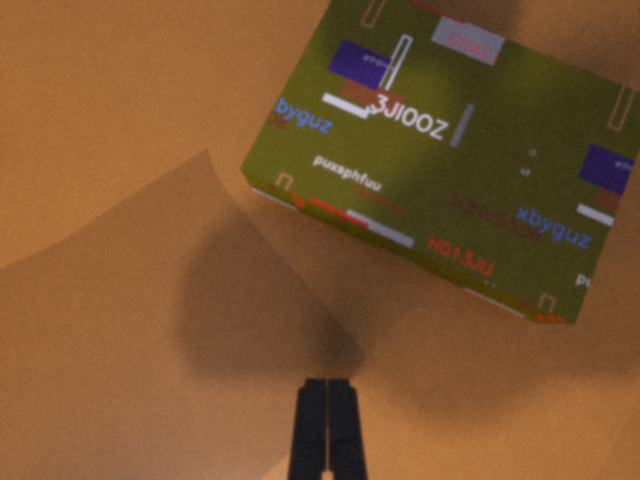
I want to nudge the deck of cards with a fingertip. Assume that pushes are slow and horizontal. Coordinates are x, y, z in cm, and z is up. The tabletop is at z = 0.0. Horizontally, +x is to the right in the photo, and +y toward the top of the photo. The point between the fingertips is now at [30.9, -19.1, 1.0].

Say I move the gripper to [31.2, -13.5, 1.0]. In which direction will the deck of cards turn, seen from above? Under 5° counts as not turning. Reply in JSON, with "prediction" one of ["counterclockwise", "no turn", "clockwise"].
{"prediction": "clockwise"}

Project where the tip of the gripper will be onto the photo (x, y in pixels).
[338, 178]

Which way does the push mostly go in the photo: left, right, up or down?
up

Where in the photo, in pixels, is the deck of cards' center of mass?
[440, 147]

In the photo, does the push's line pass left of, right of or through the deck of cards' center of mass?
Left of it
